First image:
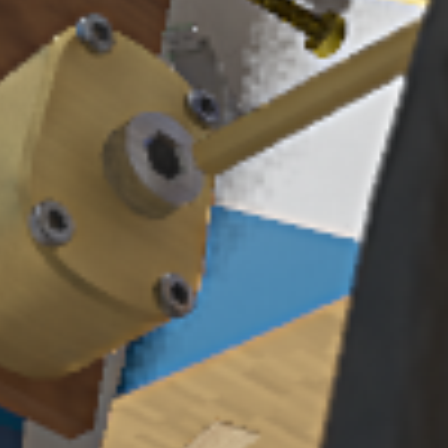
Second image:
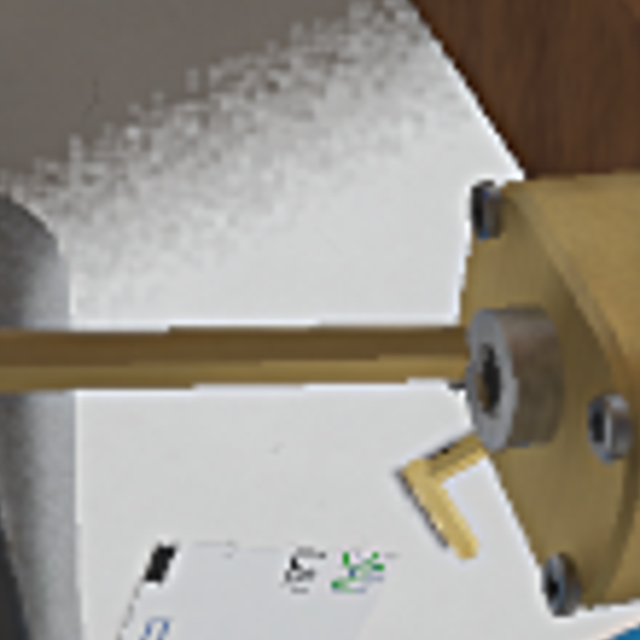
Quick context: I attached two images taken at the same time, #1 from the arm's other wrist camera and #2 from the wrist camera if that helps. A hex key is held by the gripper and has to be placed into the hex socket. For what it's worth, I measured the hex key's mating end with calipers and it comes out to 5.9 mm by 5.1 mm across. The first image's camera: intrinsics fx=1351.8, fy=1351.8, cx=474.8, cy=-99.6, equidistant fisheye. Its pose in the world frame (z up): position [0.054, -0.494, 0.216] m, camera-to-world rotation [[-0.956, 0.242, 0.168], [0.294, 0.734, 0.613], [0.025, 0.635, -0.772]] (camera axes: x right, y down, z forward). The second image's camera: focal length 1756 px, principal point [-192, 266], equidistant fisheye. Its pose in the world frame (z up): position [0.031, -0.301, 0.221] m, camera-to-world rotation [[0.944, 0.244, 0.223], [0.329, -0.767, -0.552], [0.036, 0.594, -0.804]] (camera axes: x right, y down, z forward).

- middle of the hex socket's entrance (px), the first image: [166, 156]
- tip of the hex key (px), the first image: [204, 159]
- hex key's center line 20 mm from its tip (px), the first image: [318, 97]
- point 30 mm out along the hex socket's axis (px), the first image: [326, 53]
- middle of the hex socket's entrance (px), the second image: [487, 380]
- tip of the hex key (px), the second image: [461, 350]
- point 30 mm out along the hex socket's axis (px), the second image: [184, 409]
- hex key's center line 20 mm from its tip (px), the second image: [259, 355]
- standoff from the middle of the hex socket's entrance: 3.3 mm
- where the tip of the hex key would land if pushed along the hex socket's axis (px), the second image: [493, 347]
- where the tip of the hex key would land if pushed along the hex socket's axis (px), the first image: [188, 169]
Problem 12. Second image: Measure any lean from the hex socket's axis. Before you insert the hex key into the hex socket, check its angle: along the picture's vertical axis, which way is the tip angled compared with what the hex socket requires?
Down
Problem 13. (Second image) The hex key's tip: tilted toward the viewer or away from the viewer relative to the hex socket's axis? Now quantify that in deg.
2° away
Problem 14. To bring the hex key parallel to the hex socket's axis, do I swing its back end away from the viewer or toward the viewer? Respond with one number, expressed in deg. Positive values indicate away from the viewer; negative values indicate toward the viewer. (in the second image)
2
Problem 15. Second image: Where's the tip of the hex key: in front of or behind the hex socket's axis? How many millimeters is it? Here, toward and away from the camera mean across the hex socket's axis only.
2.4 mm in front
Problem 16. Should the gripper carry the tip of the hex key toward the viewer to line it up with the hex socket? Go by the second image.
no
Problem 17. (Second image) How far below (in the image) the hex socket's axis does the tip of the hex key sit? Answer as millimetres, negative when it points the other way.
-3.0
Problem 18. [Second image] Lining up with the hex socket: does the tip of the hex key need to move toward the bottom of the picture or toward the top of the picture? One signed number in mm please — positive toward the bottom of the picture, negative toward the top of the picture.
3.0
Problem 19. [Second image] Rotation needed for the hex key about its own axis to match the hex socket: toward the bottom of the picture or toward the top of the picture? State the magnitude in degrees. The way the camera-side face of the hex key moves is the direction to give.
1° up
